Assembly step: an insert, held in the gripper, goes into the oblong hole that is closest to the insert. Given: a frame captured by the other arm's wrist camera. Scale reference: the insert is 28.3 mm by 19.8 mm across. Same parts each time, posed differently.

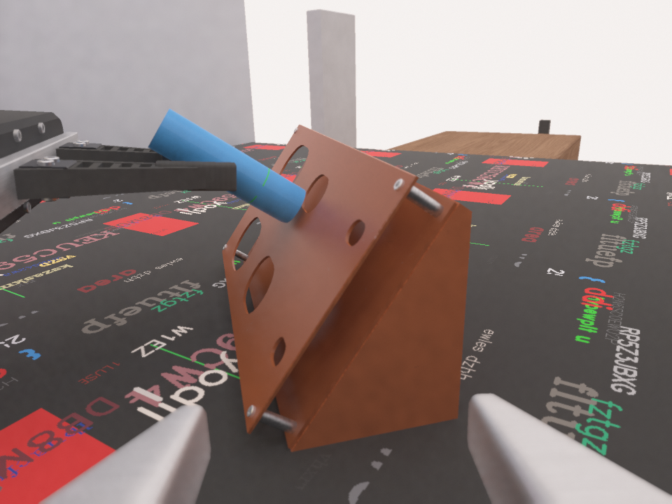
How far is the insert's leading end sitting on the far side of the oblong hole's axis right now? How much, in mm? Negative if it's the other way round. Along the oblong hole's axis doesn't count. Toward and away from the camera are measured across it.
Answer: 10.2
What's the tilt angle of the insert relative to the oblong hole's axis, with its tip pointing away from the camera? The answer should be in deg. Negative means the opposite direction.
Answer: 1.0
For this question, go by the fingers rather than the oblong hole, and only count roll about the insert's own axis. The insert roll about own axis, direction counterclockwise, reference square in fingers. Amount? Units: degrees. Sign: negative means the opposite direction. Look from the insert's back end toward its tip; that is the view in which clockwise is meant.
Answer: 13.0
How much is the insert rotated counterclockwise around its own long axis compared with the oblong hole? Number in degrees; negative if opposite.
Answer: 13.0

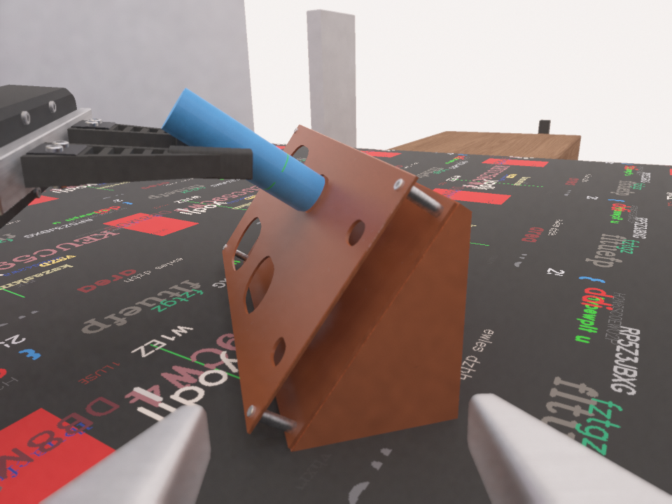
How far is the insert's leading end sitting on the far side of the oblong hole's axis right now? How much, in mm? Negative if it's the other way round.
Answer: -1.3
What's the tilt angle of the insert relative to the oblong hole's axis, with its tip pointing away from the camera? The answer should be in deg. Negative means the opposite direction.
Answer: 2.2
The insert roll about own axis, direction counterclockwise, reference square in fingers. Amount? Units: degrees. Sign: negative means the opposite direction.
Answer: 18.7
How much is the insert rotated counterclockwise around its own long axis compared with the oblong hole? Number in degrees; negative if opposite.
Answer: 13.7
